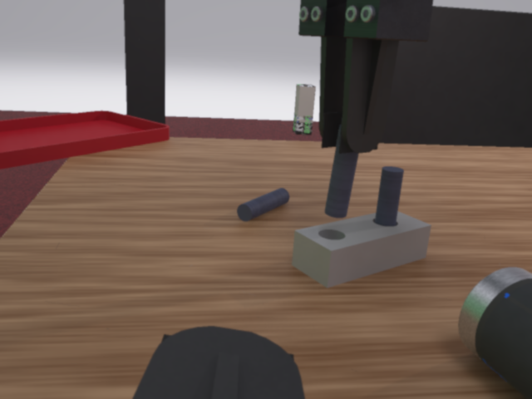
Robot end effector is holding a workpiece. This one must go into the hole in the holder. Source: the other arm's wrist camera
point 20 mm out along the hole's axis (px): [336, 192]
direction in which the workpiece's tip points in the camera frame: [-0.11, 0.91, 0.40]
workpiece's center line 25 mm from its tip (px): [345, 161]
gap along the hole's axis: 8.9 mm
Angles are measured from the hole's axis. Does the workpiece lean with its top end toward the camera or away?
toward
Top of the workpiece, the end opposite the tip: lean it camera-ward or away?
Away
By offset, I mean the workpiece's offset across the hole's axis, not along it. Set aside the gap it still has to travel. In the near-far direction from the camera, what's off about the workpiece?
It's too far from the camera.
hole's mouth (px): [331, 234]
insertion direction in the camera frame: [-0.06, 0.94, 0.32]
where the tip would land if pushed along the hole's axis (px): [333, 231]
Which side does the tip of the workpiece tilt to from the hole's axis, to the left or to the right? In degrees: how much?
left, 4°
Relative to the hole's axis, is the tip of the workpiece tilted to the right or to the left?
left
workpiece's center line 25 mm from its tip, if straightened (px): [341, 159]
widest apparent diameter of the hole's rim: 27 px
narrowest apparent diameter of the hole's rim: 10 px
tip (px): [335, 213]
